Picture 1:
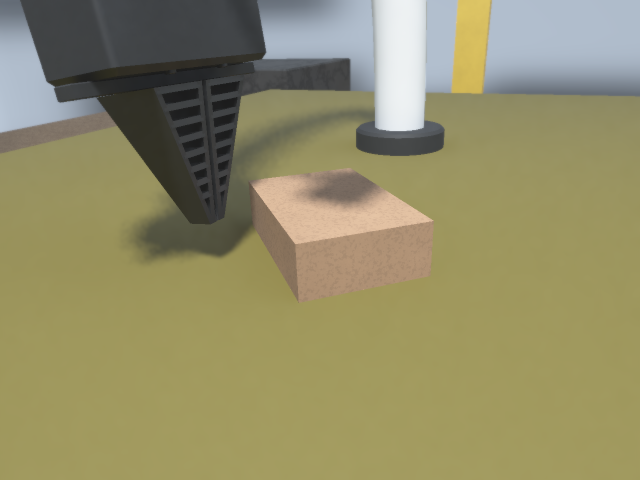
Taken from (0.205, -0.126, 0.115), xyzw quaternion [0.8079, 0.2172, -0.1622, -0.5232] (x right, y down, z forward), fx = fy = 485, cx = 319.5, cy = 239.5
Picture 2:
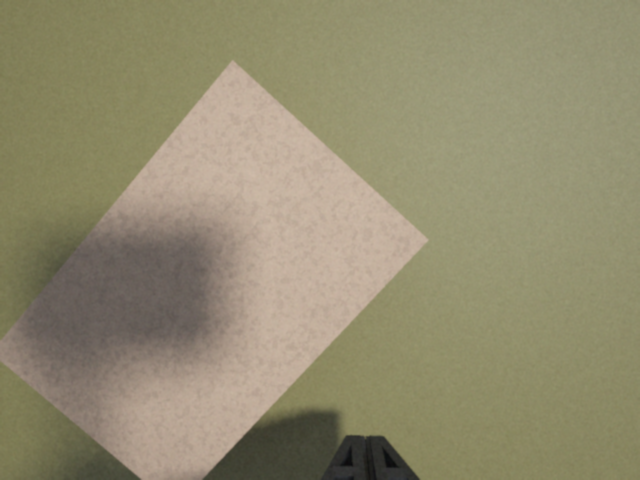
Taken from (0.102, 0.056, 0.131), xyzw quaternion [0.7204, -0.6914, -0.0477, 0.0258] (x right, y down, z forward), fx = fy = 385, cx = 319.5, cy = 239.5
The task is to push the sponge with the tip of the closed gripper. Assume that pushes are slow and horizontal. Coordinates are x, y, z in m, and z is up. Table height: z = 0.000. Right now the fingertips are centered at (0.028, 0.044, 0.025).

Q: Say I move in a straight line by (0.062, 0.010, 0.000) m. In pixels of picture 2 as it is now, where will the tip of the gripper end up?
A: (339, 245)

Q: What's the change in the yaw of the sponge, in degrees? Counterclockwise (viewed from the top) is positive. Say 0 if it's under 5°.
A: 22

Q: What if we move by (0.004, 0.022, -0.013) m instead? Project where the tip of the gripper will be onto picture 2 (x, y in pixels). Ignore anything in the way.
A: (293, 412)

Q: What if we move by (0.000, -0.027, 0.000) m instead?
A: (456, 461)
